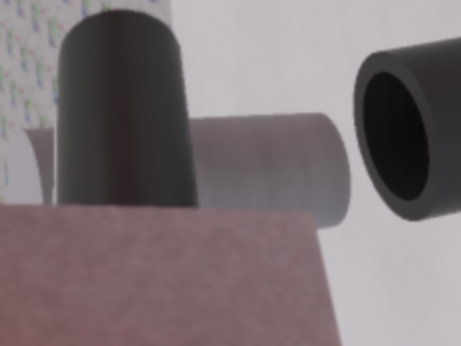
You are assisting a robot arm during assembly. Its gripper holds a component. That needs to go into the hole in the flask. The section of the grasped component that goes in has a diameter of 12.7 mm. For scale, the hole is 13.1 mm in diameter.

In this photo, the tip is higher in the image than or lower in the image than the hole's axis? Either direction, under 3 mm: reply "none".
none
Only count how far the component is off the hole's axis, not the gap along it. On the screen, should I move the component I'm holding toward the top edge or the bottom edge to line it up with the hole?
top
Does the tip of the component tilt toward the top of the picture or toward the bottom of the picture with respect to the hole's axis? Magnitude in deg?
4.4 degrees down
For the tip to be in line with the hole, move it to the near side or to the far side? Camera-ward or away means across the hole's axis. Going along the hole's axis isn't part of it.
near side
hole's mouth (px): [394, 135]
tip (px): [324, 169]
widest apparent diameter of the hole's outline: 133 px
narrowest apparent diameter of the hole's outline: 61 px
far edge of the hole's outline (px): [366, 141]
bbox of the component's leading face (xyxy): [299, 112, 351, 227]
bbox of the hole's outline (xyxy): [362, 71, 429, 200]
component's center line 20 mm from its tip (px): [135, 190]
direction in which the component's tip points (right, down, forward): [0.95, -0.03, 0.30]
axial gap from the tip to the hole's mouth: 7.8 mm
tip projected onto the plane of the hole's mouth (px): [393, 155]
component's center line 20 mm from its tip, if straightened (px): [136, 206]
